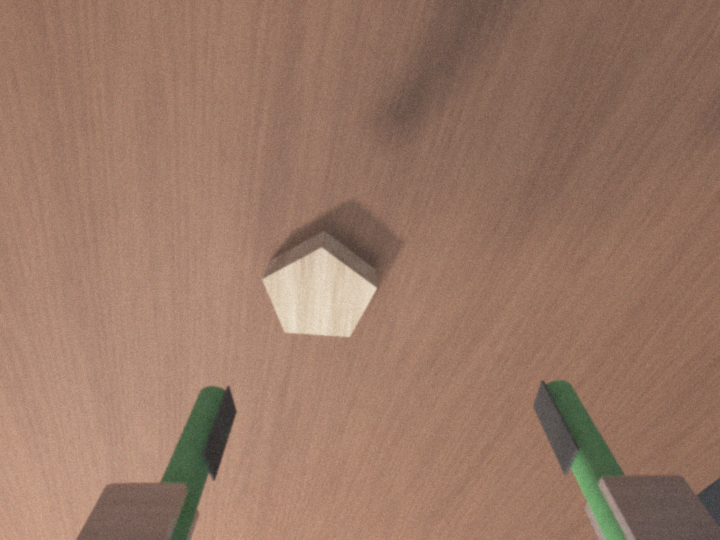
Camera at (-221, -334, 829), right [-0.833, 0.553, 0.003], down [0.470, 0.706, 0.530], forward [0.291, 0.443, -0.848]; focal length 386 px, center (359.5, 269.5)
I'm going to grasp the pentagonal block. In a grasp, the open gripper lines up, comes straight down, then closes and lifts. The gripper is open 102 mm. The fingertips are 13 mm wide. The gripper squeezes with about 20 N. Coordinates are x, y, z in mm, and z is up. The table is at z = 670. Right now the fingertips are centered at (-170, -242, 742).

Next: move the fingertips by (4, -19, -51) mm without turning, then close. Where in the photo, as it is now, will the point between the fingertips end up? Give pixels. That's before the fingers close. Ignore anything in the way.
(345, 278)

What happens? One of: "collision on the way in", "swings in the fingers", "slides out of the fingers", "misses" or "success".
misses
